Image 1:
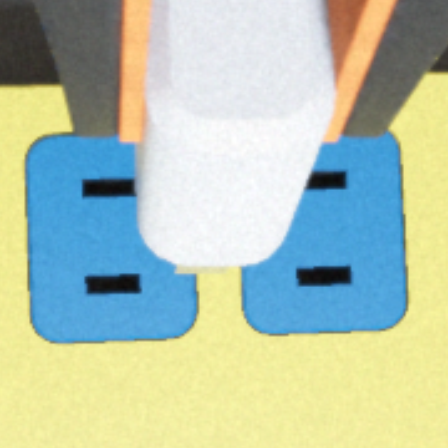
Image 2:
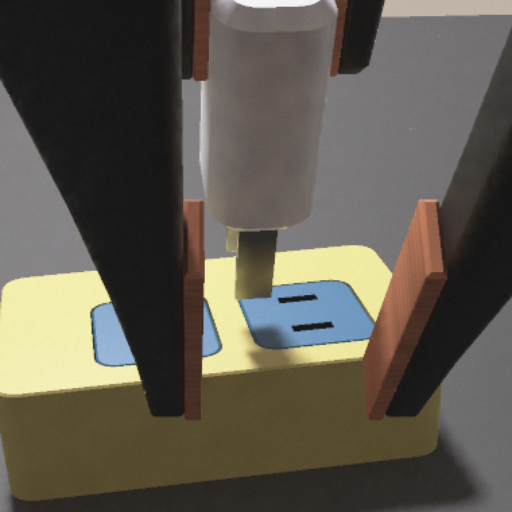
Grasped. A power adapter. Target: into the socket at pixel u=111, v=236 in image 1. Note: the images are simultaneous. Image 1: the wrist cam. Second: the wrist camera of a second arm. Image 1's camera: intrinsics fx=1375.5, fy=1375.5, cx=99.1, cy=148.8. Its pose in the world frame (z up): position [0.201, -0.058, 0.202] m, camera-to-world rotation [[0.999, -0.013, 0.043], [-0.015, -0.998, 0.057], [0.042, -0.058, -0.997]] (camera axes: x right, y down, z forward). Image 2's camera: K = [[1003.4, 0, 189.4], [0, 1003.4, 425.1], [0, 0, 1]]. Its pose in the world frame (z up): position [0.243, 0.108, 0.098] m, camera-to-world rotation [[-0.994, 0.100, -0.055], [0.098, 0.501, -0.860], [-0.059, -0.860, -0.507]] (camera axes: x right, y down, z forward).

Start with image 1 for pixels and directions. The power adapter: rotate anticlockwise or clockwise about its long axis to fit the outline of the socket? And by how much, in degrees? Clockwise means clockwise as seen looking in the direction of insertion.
3° anticlockwise
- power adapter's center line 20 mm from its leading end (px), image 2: (254, 178)
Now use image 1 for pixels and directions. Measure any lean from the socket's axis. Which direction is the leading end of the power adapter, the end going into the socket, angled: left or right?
right
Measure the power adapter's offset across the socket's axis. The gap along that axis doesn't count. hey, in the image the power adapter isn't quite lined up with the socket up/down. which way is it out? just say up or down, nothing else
up
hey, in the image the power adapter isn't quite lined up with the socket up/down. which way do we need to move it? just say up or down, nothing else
down
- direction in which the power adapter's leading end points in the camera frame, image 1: [0.00, 0.38, 0.92]
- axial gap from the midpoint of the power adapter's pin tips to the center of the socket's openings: 0.009 m
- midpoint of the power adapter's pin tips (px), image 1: (199, 220)
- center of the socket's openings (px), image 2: (304, 312)
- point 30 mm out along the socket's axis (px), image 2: (304, 149)
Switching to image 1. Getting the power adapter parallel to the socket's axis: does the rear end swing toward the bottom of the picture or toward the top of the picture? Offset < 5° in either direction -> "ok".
down
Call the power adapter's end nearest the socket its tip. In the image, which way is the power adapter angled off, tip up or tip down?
Tip down
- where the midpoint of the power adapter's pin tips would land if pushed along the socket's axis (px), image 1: (191, 220)
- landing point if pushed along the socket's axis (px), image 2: (249, 321)
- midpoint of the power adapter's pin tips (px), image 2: (248, 273)
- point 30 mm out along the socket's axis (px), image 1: (125, 237)
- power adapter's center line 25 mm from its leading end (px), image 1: (214, 143)
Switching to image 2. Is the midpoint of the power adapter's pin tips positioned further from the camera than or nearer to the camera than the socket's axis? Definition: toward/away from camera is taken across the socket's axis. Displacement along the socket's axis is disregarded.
nearer
